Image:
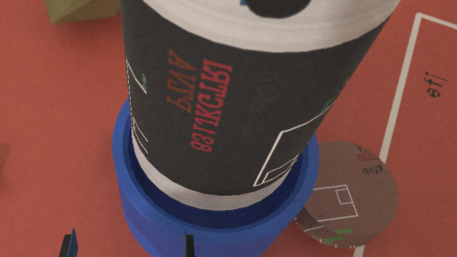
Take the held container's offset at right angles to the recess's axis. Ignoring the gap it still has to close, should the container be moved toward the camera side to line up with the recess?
Yes
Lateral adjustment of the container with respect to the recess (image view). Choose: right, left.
Right
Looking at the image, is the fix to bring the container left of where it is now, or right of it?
The fix is to bring it right.
